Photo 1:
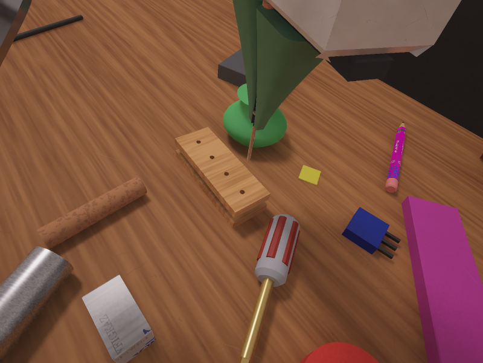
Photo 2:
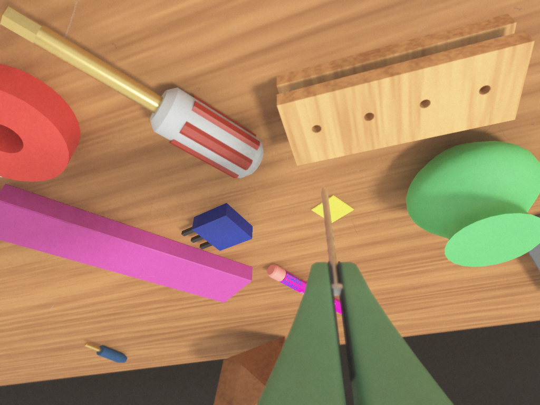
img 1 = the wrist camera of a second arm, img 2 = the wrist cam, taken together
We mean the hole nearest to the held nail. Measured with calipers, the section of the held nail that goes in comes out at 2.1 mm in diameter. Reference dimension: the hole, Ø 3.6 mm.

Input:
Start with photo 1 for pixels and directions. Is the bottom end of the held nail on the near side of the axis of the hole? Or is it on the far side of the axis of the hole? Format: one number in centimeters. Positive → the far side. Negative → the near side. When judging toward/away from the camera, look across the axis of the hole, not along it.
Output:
0.00
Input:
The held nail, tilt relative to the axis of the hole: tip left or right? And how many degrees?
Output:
0°
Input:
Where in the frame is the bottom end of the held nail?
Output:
(247, 162)
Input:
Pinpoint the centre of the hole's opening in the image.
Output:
(242, 191)
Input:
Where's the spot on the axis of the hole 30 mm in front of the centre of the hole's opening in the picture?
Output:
(248, 161)
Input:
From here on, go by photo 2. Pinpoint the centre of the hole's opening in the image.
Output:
(316, 129)
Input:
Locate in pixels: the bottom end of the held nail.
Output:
(323, 185)
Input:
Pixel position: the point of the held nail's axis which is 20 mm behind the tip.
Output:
(329, 235)
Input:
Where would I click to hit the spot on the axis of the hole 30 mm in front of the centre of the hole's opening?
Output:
(323, 187)
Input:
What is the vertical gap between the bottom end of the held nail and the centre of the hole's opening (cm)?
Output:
2.91 cm
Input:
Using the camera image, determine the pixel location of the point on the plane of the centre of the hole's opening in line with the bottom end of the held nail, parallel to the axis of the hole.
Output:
(316, 128)
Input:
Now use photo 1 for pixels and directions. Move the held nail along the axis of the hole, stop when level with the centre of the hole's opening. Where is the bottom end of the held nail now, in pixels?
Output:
(242, 191)
